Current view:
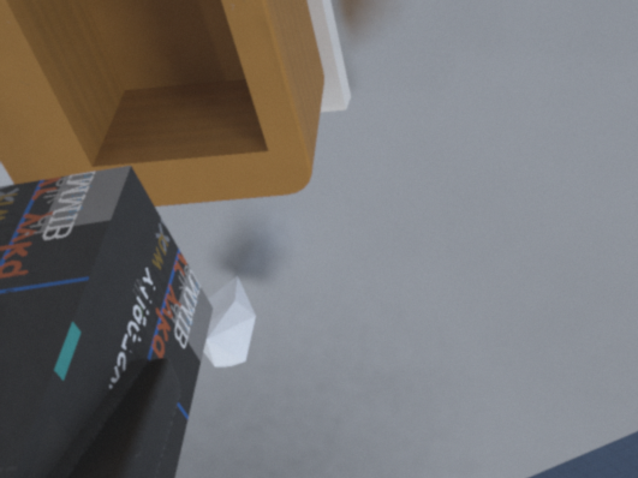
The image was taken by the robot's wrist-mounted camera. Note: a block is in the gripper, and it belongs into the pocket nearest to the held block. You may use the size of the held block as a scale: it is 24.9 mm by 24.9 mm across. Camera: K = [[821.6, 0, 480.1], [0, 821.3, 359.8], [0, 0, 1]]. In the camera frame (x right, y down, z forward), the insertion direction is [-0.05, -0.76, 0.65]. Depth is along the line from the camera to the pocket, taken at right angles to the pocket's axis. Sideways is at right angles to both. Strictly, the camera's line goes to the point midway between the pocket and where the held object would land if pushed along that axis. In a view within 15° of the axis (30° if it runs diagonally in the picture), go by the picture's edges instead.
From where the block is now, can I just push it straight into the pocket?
No. Turn the block 5° clockwise, as seen from its back end. Then guide it straight in.
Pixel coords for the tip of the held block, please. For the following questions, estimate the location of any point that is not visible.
(86,255)
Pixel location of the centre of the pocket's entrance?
(146,78)
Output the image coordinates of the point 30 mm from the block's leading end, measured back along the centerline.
(14,440)
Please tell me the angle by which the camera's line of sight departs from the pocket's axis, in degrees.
35°
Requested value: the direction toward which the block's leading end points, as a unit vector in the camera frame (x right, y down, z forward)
[-0.05, -0.76, 0.65]
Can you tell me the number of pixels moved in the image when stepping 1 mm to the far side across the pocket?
5.1
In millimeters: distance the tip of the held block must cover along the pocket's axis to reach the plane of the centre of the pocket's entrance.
40.9 mm
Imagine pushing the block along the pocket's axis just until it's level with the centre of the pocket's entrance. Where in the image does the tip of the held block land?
(151,88)
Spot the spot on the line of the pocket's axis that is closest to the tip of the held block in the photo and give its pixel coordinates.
(79,244)
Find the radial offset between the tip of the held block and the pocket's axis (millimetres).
1.9 mm
